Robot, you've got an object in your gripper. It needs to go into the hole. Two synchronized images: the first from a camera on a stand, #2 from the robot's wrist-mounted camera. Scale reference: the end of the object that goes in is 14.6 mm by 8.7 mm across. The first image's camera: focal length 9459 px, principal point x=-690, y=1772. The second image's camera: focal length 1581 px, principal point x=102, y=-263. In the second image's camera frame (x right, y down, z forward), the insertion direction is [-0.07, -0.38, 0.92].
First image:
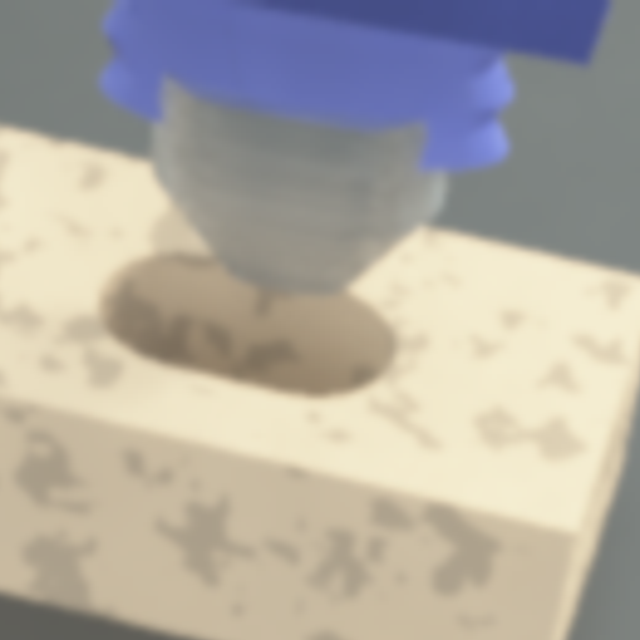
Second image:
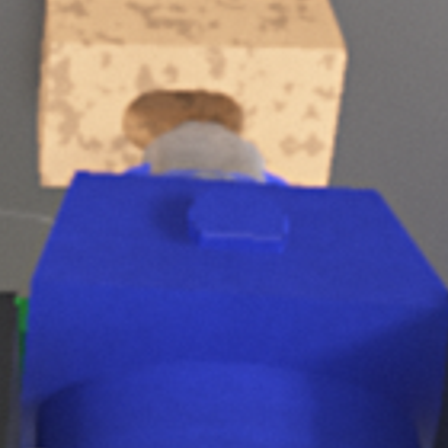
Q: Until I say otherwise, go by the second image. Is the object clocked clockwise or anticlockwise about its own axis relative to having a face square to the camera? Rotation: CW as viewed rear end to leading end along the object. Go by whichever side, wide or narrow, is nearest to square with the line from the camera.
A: clockwise
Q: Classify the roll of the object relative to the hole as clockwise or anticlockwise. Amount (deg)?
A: clockwise, 1 deg
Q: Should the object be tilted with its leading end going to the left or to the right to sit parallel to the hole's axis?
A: left
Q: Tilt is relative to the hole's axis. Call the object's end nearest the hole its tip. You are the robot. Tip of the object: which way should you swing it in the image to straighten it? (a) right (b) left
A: b
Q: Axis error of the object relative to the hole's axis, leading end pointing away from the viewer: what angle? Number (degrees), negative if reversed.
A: +1
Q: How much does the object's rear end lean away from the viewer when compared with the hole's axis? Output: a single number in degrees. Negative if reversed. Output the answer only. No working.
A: -1
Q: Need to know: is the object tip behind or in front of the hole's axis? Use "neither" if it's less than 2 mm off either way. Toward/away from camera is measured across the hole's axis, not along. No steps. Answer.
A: neither
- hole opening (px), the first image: x=246, y=324
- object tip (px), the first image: x=289, y=266
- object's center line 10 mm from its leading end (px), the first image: x=303, y=103
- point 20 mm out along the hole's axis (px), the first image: x=301, y=1
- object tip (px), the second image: x=200, y=136
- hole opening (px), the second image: x=183, y=121
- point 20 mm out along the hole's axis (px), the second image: x=204, y=230
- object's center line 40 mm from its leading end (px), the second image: x=223, y=388
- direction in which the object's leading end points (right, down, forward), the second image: [0.00, -0.37, 0.93]
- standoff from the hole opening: 3.7 mm
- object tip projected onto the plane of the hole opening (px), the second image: x=196, y=118
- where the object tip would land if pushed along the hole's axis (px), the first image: x=279, y=324
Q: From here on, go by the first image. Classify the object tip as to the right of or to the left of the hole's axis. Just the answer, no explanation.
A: right
